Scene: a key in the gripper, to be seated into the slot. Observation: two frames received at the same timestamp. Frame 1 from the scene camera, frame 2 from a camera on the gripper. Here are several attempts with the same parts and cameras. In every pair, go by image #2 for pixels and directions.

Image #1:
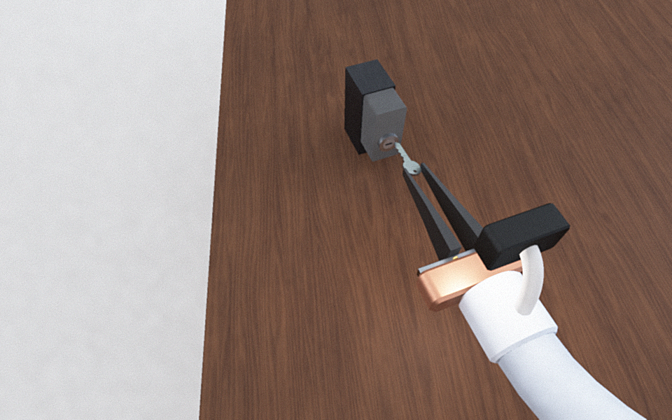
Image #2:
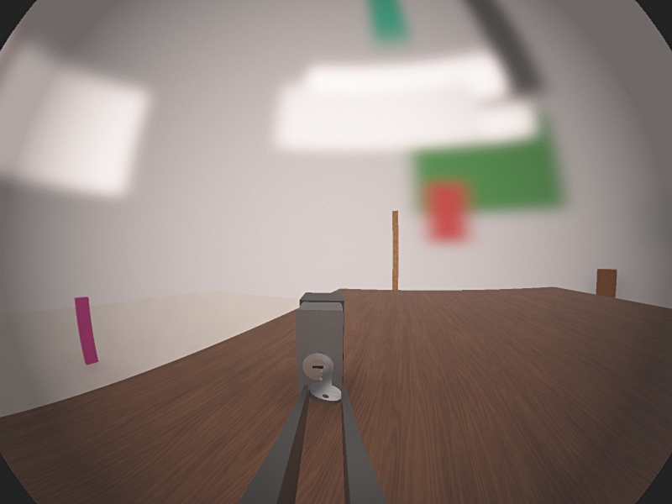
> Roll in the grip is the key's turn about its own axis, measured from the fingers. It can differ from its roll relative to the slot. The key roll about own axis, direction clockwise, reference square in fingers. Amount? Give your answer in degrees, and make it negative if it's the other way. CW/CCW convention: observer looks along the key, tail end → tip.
+15

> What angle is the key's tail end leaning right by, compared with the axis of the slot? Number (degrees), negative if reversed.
+1

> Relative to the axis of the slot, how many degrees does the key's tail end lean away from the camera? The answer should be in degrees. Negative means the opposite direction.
0

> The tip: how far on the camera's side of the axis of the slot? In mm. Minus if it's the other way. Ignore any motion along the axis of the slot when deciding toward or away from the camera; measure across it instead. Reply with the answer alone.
+2.6
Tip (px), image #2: (325, 366)
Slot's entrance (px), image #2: (317, 367)
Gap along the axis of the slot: 2.7 mm

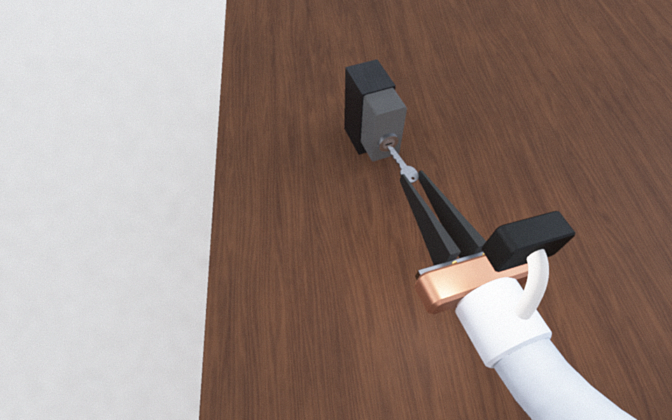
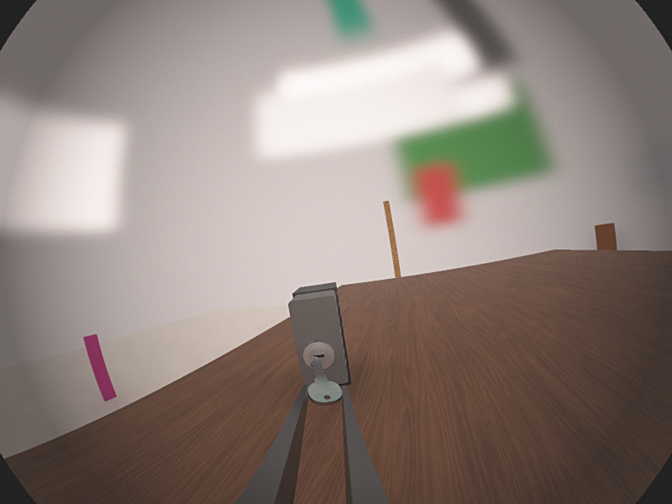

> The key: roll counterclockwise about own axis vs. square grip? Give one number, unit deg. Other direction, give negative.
-1

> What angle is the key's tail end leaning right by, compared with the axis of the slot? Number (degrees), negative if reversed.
+16

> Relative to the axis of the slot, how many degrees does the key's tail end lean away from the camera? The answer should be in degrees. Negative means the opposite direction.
+9

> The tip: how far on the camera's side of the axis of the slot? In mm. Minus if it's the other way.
+0.5
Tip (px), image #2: (313, 357)
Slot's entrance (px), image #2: (318, 356)
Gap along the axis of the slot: 5.1 mm

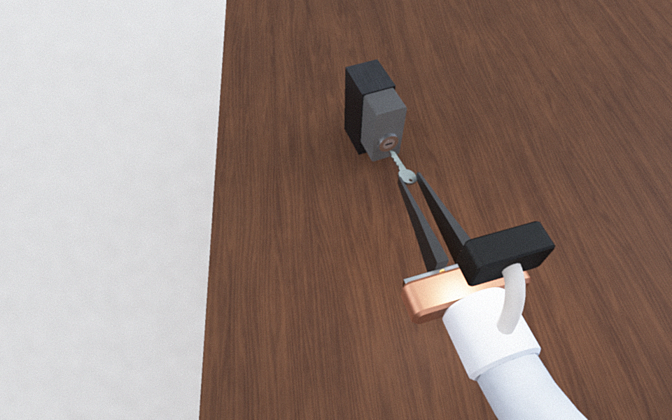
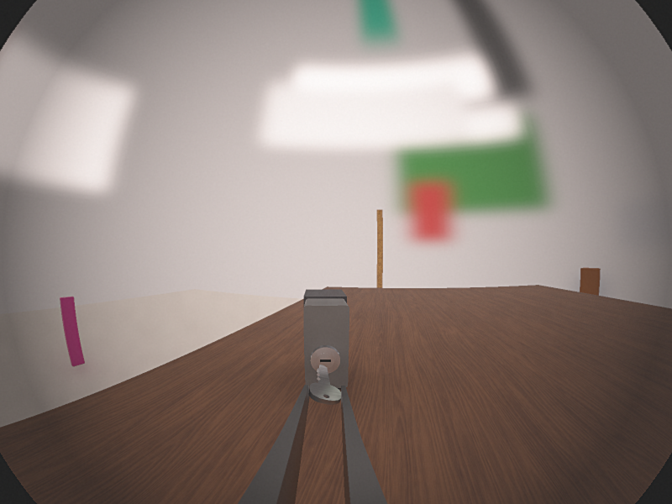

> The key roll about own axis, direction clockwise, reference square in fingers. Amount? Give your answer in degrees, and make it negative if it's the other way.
+15

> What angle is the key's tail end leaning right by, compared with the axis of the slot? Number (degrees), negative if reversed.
+2

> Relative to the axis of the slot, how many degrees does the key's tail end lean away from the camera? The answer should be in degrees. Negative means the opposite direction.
0

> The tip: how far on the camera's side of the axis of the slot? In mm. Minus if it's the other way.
+0.7
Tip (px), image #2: (321, 365)
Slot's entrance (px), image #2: (325, 360)
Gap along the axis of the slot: 10.7 mm

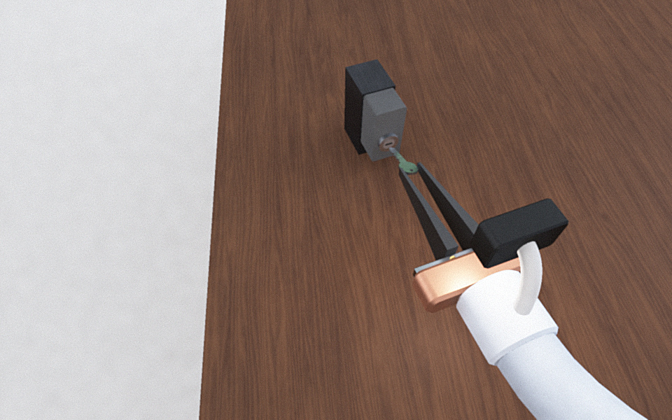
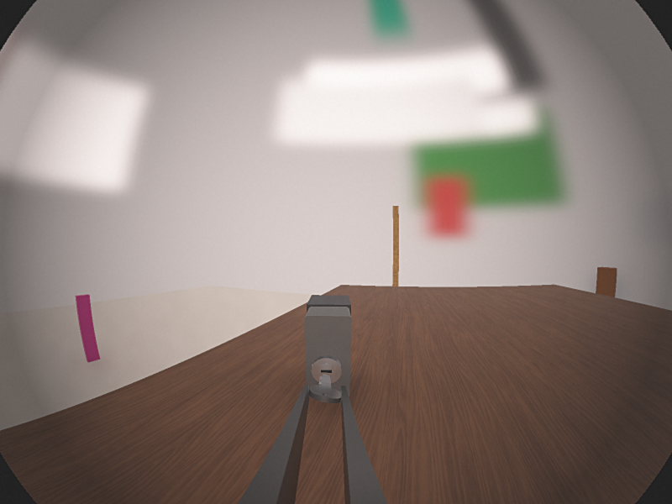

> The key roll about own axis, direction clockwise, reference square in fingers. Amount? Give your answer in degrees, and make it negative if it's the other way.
+13

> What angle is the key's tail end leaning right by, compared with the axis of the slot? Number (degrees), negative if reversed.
+2

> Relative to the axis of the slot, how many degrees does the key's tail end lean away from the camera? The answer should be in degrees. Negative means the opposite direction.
-12

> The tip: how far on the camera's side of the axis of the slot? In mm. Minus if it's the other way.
-0.2
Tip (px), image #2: (324, 375)
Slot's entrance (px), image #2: (326, 371)
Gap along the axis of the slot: 6.2 mm
